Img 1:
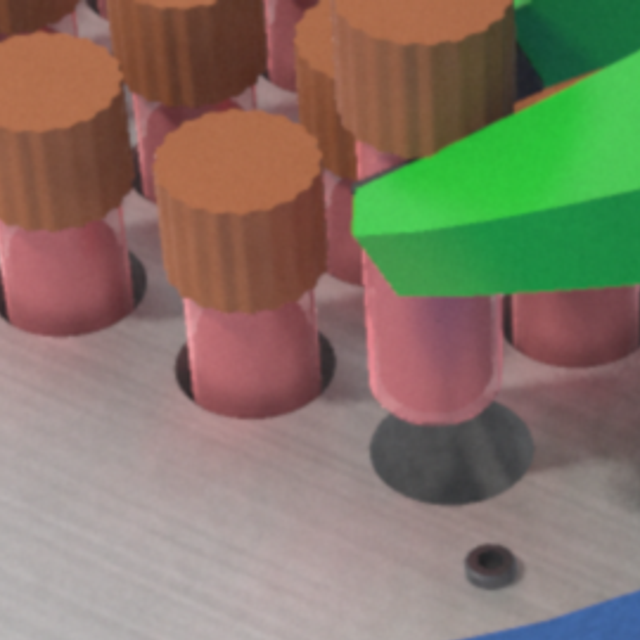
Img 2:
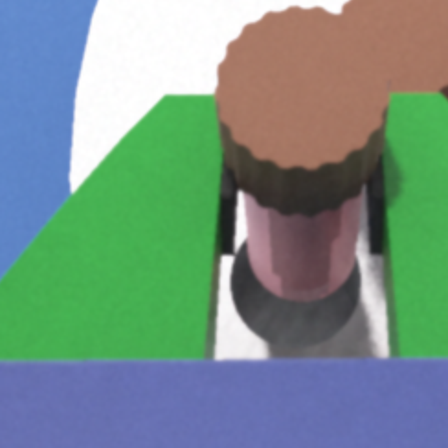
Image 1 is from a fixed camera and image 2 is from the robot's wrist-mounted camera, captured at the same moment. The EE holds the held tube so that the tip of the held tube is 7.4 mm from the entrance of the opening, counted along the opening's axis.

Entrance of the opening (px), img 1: (451, 448)
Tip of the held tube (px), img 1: (436, 385)
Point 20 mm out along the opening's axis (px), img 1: (446, 288)
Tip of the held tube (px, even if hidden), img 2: (302, 248)
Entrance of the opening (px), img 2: (295, 279)
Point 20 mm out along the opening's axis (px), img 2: (295, 222)
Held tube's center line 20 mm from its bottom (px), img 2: (302, 185)
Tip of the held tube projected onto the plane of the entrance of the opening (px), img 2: (302, 268)
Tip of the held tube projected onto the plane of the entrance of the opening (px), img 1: (438, 442)

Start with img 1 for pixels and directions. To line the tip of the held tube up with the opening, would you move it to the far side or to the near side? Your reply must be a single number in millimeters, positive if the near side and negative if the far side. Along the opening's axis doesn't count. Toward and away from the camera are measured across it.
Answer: +1

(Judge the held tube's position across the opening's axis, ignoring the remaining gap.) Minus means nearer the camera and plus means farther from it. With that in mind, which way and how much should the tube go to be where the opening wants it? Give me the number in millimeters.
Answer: -1 mm

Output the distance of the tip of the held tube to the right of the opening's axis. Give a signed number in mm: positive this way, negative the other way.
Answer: -1

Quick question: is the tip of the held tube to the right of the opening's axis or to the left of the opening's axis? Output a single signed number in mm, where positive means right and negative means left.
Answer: -1
